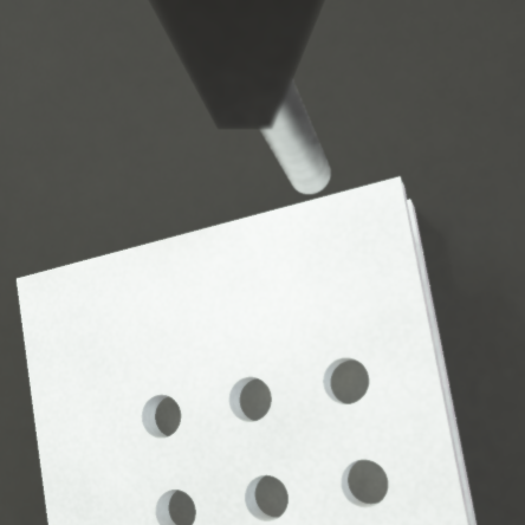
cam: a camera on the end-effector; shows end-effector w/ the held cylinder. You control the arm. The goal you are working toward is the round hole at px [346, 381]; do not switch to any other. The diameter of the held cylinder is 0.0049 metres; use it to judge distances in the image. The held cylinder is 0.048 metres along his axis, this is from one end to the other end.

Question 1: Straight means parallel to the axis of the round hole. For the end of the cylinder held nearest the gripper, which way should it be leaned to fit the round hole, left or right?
left
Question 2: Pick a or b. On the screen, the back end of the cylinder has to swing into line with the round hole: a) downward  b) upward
a
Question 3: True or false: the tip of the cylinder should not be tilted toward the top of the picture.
False
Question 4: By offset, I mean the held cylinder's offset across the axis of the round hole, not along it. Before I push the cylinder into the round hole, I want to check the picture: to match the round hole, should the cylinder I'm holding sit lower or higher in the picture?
lower
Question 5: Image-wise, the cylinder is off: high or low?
High
